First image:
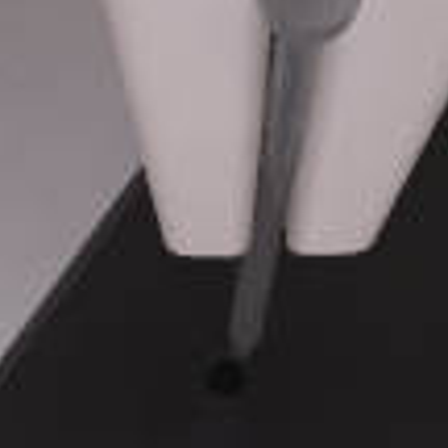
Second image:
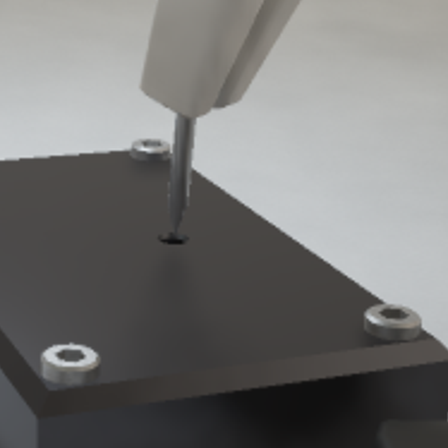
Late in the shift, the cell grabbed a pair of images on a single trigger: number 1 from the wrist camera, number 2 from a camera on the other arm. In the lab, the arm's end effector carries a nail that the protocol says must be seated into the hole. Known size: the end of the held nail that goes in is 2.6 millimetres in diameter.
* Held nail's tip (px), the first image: (240, 358)
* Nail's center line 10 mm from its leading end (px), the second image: (182, 158)
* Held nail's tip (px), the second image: (174, 232)
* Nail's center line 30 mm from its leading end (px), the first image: (292, 77)
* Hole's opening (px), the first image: (228, 372)
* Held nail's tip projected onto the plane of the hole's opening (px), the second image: (174, 241)
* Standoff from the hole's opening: 1.2 mm
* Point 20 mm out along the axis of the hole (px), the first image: (266, 218)
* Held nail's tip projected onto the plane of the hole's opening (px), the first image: (238, 366)
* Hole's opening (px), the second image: (173, 238)

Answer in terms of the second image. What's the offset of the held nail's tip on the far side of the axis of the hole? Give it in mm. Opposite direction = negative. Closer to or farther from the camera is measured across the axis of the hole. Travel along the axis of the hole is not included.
-1.1

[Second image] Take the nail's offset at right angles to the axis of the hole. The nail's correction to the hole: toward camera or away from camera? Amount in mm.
Away from camera, 1.1 mm.
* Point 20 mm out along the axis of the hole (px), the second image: (184, 89)

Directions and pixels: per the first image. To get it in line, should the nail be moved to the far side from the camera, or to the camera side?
To the camera side, 0.8 mm.

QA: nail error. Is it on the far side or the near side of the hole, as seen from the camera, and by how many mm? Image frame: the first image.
Far side, 0.8 mm
